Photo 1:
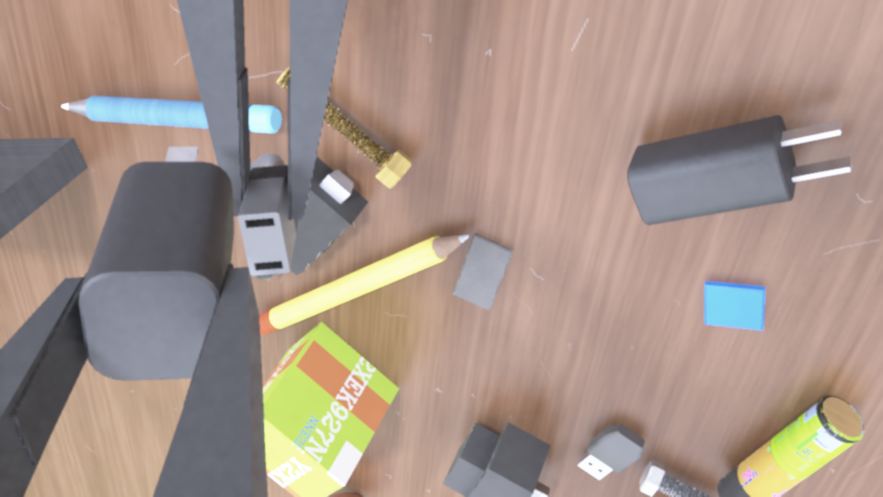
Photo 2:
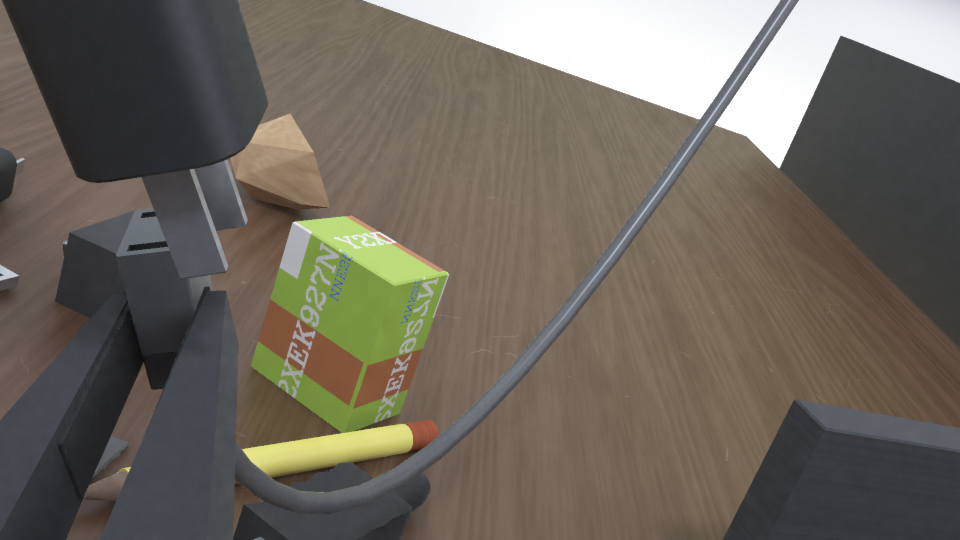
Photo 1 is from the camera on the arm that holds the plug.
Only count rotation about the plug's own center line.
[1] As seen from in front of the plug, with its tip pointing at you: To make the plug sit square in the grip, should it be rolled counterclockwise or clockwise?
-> Clockwise
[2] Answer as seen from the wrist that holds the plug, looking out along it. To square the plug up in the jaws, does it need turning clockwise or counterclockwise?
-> Counterclockwise
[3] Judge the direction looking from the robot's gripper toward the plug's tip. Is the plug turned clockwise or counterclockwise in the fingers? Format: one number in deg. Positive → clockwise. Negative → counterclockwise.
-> 8
